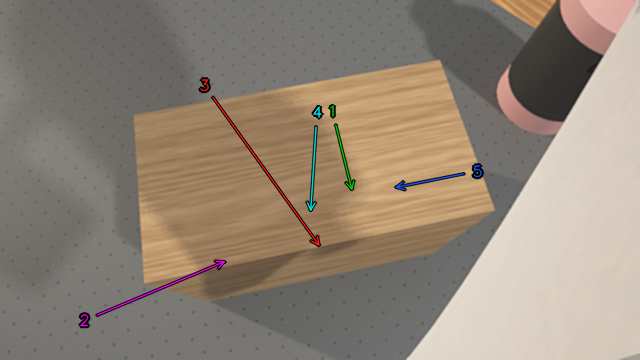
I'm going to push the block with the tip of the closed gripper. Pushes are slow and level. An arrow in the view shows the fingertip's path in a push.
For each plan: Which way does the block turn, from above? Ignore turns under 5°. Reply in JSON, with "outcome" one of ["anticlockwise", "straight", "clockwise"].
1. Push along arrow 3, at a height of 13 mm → {"outcome": "anticlockwise"}
